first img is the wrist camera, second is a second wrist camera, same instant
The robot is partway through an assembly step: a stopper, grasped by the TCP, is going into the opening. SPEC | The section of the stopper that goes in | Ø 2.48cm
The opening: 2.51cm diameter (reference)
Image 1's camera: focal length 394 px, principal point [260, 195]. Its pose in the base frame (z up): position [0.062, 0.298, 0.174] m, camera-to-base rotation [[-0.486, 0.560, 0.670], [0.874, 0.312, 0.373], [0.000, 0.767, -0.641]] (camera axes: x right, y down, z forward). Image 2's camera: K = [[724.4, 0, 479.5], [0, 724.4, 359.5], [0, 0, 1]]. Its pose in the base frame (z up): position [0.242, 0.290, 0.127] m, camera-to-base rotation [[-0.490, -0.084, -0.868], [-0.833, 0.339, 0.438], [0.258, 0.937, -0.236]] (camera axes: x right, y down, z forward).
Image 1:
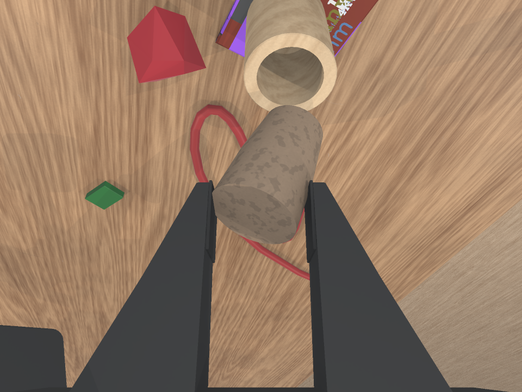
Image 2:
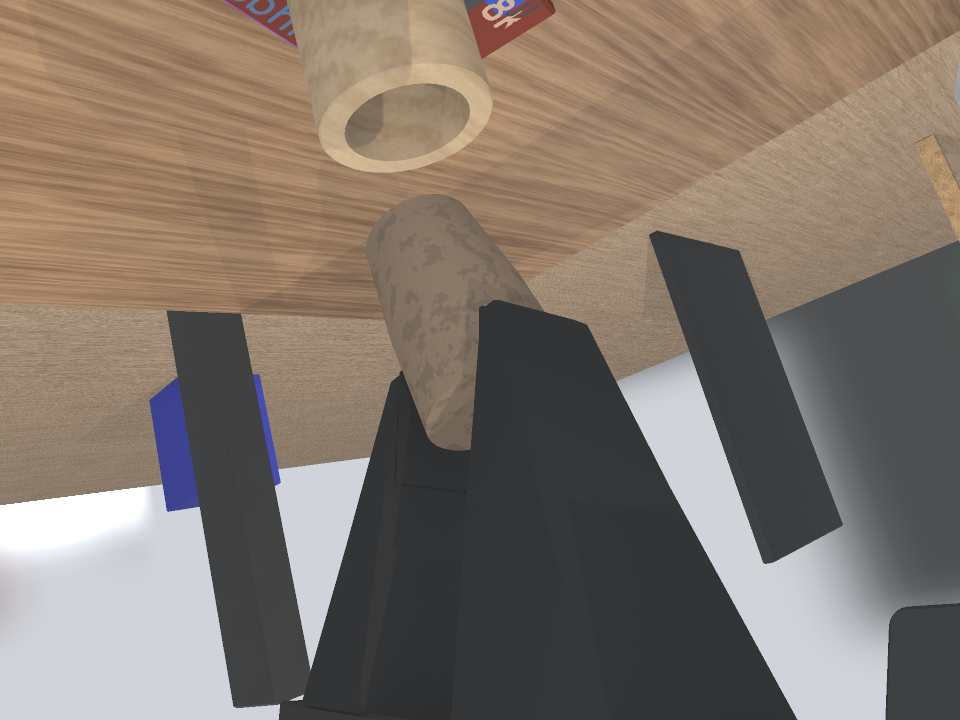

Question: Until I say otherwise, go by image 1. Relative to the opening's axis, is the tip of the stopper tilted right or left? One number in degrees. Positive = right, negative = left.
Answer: 21
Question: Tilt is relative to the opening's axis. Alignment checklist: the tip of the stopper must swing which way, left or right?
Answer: left
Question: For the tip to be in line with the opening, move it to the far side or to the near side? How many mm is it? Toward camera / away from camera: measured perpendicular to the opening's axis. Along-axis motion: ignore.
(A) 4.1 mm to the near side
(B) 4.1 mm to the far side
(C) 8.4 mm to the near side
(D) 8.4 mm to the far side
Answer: A
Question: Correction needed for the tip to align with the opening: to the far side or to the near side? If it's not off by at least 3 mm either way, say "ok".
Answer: Near side
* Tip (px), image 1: [293, 130]
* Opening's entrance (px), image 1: [290, 78]
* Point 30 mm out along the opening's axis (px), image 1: [294, 131]
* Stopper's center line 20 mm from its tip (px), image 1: [273, 171]
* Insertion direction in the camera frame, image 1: [0.00, -0.77, 0.64]
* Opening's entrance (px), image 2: [408, 125]
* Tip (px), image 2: [419, 238]
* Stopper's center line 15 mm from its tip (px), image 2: [449, 296]
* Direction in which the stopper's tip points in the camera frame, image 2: [-0.39, -0.76, 0.52]
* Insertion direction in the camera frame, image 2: [-0.26, -0.94, 0.24]
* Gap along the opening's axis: 24.6 mm
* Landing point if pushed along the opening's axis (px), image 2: [389, 124]
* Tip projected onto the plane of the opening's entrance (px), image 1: [290, 87]
